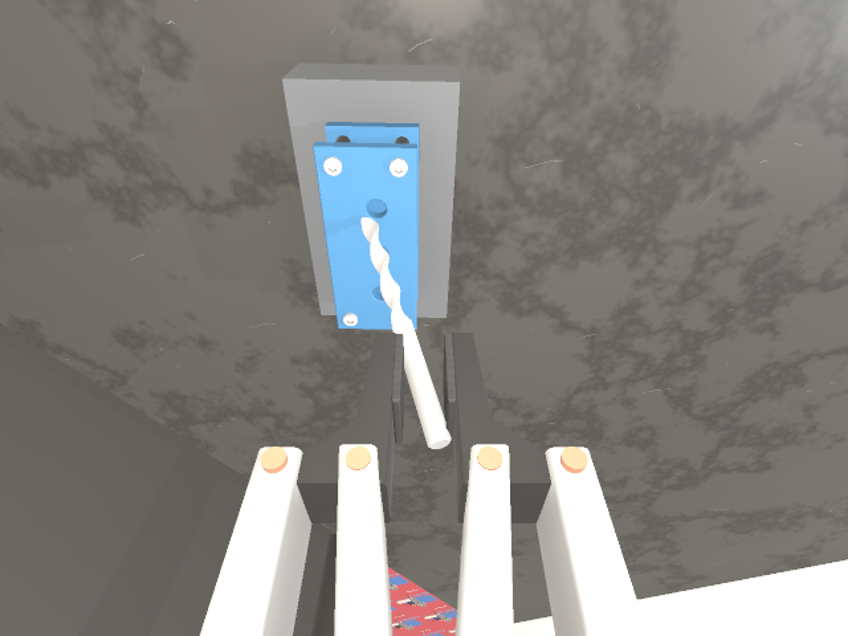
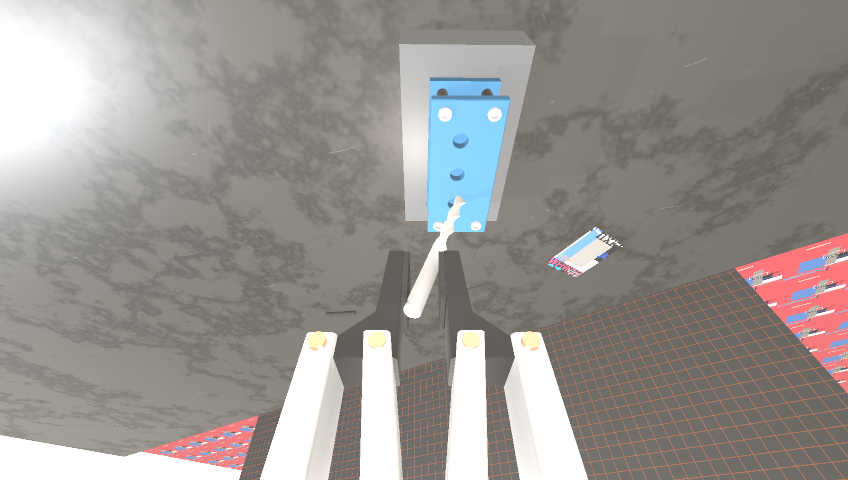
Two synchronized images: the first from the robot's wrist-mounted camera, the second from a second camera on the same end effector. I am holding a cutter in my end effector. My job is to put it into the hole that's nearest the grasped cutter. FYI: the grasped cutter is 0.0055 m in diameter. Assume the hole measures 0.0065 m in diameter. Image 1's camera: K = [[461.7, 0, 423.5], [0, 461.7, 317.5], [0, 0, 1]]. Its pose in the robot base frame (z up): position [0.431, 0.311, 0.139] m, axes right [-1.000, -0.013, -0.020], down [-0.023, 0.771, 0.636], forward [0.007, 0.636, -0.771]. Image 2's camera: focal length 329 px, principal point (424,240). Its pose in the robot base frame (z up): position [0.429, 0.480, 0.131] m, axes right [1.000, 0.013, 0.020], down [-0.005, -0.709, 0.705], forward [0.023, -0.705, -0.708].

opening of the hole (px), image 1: (376,209)
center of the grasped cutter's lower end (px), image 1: (368,221)
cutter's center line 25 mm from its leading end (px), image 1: (386,275)
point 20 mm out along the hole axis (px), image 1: (369,241)
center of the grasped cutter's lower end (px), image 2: (460,199)
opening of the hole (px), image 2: (454,203)
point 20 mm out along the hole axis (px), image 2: (458,231)
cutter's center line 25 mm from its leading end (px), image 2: (450,224)
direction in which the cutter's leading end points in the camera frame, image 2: [0.27, -0.52, 0.81]
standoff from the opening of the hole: 1 mm
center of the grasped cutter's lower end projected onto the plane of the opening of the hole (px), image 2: (460,198)
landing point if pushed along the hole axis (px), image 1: (369,219)

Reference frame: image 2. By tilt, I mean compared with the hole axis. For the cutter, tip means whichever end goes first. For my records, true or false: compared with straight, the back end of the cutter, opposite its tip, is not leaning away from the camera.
True

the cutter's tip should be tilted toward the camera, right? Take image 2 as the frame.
yes

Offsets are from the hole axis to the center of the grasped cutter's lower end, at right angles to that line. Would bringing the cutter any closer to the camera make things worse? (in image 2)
Yes

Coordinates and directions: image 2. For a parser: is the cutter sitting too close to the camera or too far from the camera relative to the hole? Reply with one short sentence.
It is too close to the camera.

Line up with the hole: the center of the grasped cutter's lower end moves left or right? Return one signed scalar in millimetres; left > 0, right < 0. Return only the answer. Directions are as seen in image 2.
3

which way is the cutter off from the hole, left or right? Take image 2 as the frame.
right
